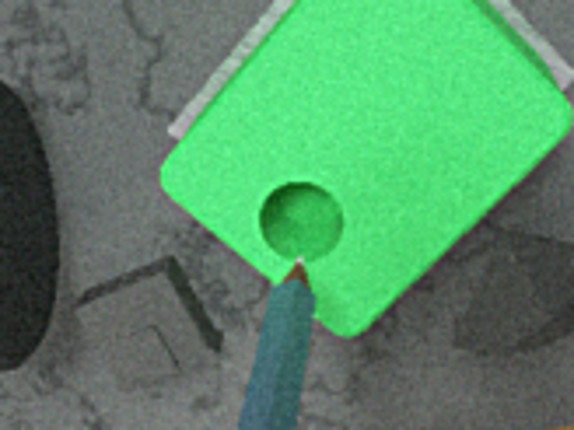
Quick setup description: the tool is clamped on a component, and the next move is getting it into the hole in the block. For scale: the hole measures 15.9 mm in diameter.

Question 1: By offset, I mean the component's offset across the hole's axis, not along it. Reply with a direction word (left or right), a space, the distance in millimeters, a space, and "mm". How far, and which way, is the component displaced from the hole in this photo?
right 1.5 mm

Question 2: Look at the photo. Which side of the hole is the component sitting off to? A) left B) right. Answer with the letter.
B

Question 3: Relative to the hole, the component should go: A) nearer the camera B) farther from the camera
A

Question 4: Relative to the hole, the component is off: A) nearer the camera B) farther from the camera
B

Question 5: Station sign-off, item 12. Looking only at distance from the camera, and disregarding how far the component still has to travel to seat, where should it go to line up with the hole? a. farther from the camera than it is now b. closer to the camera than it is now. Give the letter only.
b
